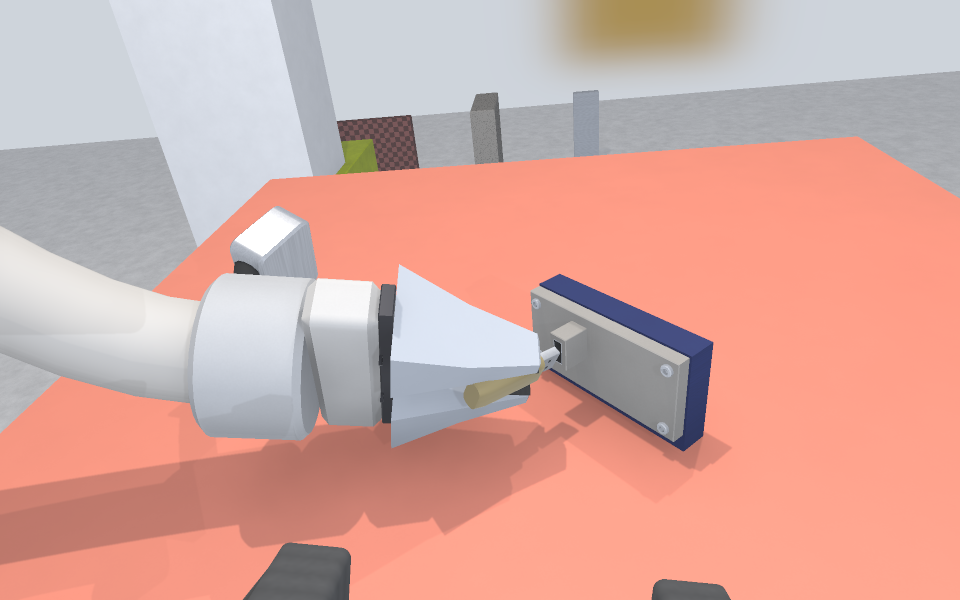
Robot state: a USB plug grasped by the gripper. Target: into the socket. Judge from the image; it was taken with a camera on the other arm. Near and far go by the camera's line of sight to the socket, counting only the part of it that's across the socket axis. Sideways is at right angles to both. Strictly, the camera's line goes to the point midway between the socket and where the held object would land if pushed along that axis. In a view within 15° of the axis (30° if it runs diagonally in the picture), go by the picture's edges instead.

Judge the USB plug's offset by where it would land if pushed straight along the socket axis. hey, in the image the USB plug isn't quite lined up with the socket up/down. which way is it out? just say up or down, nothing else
down
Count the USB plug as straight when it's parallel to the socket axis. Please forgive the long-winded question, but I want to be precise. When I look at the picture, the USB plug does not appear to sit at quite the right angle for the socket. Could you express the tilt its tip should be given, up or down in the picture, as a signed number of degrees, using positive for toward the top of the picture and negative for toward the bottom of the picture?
+4°
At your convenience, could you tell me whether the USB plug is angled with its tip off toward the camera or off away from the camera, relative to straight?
Away
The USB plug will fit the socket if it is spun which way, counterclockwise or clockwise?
counterclockwise
